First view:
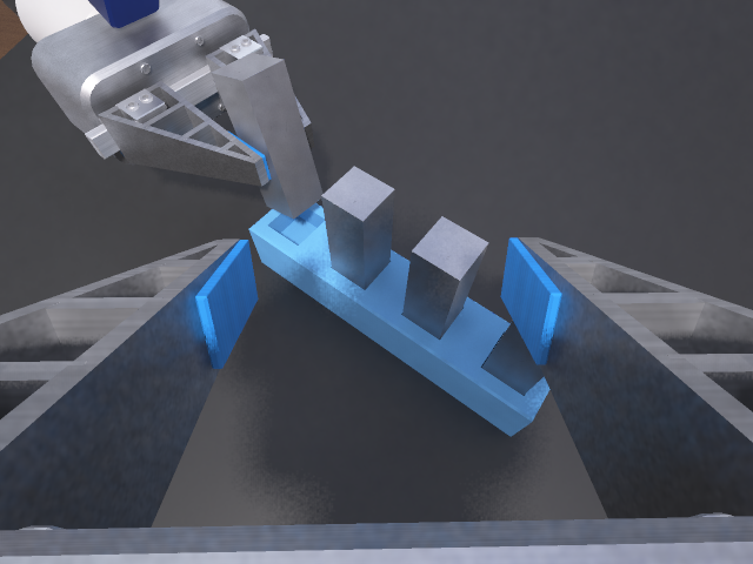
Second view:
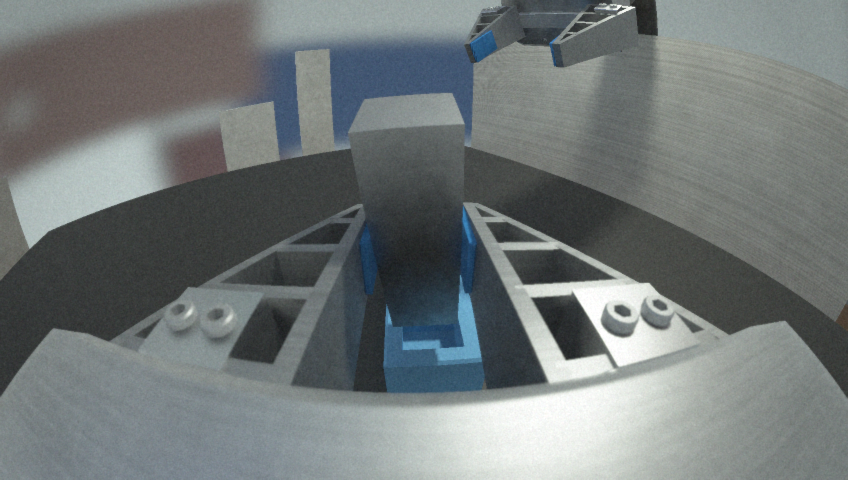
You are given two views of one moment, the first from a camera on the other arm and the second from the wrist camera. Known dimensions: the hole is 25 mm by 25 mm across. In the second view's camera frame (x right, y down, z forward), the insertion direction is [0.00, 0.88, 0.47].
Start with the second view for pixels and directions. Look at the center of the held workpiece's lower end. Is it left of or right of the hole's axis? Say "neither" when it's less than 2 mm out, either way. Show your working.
Bottom at (424, 299), hole at (430, 327)
Gap along the axis ≈ 15.9 mm
Pushed straight in, it lands at (424, 328)
Its miss has a component of 6.8 px left
Scale that way ≈ 2.35 px/mm
Offset = 6.8 / 2.35 = 2.9 mm
=> Left
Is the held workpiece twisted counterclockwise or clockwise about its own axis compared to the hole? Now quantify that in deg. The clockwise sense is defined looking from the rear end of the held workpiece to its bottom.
Clockwise, 3°
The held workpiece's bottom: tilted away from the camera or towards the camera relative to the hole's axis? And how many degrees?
Away, 15°
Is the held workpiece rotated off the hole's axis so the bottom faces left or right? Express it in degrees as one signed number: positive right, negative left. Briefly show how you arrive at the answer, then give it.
Bottom at (424, 299)
50 mm back along its center line: (414, 193)
If it were straight, that would be at (424, 174)
The difference has a component of 8.8 px left
At about 3.37 px/mm, that's 8.8 / 3.37 = 2.6 mm
Its rear end leans asin(2.6 / 50) = 3° that way, so its bottom points right
=> 3
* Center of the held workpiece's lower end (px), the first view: (295, 201)
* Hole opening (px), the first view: (296, 222)
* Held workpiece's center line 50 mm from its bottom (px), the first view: (266, 118)
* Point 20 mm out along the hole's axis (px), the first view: (291, 200)
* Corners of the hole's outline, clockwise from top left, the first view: (267, 225), (295, 200), (325, 219), (298, 245)
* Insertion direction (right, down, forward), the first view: [-0.03, 0.50, 0.87]
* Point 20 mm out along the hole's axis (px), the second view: (431, 290)
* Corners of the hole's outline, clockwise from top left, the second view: (401, 309), (455, 306), (464, 346), (401, 350)
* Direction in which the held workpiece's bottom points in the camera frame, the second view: [0.05, 0.73, 0.68]
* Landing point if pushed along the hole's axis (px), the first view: (299, 219)
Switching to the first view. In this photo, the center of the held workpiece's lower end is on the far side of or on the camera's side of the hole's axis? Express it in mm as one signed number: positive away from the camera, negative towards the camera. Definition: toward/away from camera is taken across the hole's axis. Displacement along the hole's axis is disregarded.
2.3
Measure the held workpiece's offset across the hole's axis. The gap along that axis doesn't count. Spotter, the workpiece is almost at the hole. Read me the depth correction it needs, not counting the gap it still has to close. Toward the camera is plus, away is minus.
+2.3 mm
